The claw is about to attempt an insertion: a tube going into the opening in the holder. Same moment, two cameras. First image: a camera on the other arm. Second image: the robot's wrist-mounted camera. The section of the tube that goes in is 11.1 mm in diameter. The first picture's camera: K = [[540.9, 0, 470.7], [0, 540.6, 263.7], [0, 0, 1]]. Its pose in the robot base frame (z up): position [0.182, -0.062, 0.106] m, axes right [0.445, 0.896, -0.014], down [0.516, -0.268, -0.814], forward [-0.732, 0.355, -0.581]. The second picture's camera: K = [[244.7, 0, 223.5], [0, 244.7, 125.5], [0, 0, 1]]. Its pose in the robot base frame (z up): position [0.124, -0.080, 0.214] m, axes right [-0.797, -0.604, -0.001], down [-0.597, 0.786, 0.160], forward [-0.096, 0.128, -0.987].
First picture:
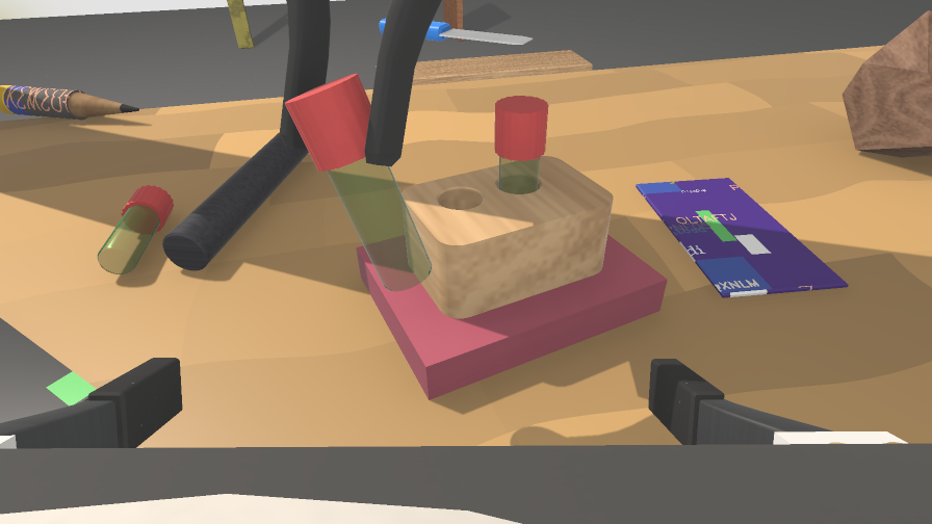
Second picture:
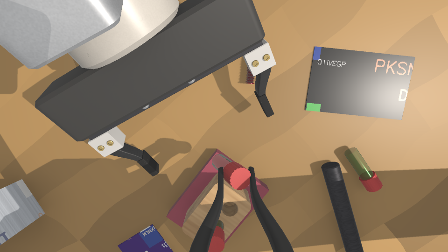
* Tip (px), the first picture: [409, 277]
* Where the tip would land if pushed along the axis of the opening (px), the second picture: [218, 159]
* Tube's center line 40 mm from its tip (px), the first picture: [323, 92]
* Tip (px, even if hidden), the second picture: [218, 161]
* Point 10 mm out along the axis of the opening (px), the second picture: [230, 216]
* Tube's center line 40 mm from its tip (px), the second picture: [240, 178]
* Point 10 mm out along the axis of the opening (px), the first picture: [459, 164]
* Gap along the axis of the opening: 2.9 mm
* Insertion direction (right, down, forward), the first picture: [0.01, 0.81, 0.58]

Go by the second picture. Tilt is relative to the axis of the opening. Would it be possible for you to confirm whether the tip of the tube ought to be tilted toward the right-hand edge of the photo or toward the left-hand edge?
It ought to be tilted toward the right-hand edge.

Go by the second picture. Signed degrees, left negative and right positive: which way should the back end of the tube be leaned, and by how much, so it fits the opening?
-20.2°
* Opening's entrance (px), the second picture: [229, 209]
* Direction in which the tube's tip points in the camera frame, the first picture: [0.33, 0.84, 0.43]
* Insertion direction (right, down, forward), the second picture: [0.00, -0.16, 0.99]

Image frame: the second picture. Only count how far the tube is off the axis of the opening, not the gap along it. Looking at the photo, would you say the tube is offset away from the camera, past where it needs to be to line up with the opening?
No

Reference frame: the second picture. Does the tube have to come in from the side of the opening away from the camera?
No

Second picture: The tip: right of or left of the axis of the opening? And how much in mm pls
Left, 8.7 mm

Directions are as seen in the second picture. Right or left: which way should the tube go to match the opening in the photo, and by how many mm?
Right, 8.7 mm
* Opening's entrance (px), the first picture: [460, 197]
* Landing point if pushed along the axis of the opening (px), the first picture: [410, 288]
